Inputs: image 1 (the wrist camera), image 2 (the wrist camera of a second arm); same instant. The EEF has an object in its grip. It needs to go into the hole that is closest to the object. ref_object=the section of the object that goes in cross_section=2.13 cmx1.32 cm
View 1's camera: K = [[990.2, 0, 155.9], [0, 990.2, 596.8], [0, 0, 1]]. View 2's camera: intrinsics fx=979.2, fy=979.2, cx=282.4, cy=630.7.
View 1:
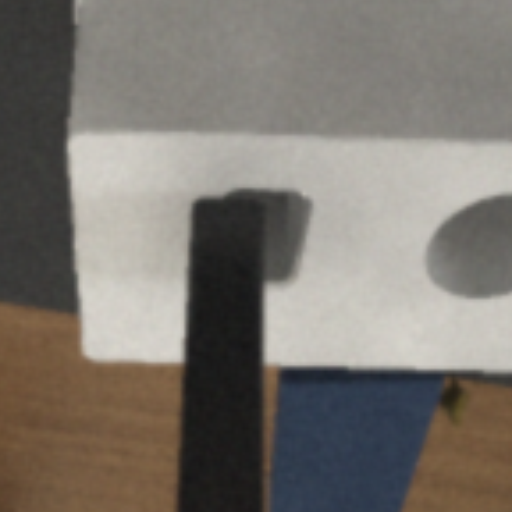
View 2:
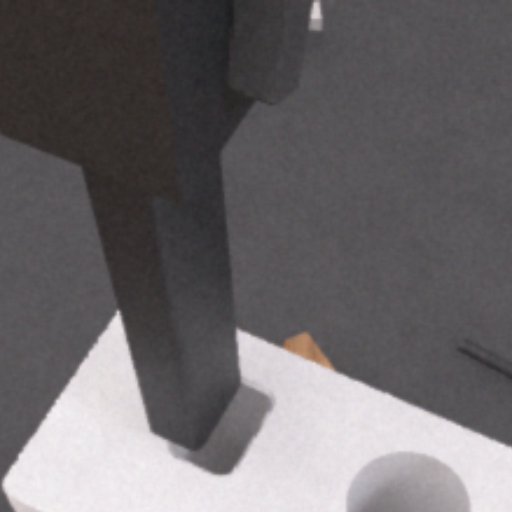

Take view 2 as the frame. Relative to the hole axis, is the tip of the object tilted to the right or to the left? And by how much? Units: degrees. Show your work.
Tip at (196,406)
50 mm back along its center line: (167,240)
If it were straight, that would be at (175,244)
The difference has a component of 8.0 px to the left
At about 5.87 px/mm, that's 8.0 / 5.87 = 1.4 mm
Its tail end leans asin(1.4 / 50) = 2° that way, so its tip points to the right
Answer: Right, 2°

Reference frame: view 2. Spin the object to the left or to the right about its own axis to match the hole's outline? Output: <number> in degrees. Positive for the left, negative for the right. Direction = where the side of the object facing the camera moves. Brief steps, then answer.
Across its tip, its midline runs from (173,396) to (219,416)
Matched to the hole, that would run from (173,396) to (219,416)
So it's rolled about 0°
Answer: 0

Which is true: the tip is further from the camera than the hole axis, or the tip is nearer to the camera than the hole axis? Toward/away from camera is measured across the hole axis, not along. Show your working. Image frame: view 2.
View 2: tip at (196,406), hole at (221,422)
View 1: tip at (224,240), hole at (259,242)
Let g be the gap along the axis, d the offset away from view 2's camera, and s the offset to the right in view 2
s ≈ -5.2 mm
In view 2 it looks 3.7 mm out along the axis: 0.53 g + 0.85 d + 0.02 s = 3.7
In view 1 it looks -0.9 mm out along the axis: 0.71 g - 0.64 d - 0.3 s = -0.9
Solving: g = 0.4 mm, d = 4.2 mm
Answer: Further

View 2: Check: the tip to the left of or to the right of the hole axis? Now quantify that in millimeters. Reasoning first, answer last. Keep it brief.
Tip at (196,406), hole at (221,422)
Gap along the axis ≈ 0.3 mm
Pushed straight in, it lands at (196,407)
Its miss has a component of 23.7 px to the left
Scale that way ≈ 4.59 px/mm
Offset = 23.7 / 4.59 = 5.2 mm
Answer: Left, 5.2 mm

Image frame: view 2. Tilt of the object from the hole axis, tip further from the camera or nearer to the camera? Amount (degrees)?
Nearer, 1°
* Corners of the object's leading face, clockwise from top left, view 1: (196,196), (261,200), (250,279), (191,276)
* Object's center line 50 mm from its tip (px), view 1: (218,466)
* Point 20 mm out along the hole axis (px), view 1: (262,326)
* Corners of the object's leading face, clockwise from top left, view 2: (194,363), (240,382), (197,451), (151,431)
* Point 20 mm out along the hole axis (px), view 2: (217,367)
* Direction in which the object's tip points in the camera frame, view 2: [0.02, 0.35, 0.94]
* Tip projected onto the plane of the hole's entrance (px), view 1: (224,238)

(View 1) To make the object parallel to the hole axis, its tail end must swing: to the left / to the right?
Right
